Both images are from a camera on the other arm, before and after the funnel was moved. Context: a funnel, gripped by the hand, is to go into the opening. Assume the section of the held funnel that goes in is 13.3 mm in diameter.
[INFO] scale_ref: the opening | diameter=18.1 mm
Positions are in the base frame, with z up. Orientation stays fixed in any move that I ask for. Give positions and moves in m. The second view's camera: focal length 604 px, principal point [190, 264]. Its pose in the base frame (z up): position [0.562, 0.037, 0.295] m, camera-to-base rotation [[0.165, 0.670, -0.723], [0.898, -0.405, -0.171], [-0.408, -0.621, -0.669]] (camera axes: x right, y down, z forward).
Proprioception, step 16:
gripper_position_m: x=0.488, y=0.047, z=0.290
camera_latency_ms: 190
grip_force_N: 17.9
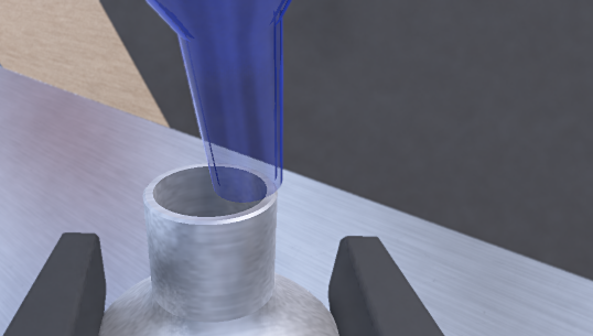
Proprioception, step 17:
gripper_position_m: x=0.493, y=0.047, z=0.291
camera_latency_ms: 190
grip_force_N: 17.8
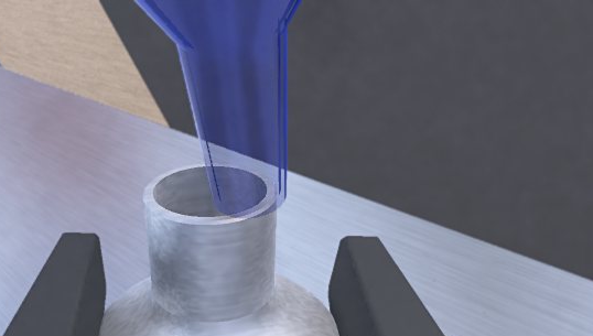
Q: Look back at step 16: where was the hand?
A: x=0.488, y=0.047, z=0.290
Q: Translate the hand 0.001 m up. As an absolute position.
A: x=0.493, y=0.047, z=0.292
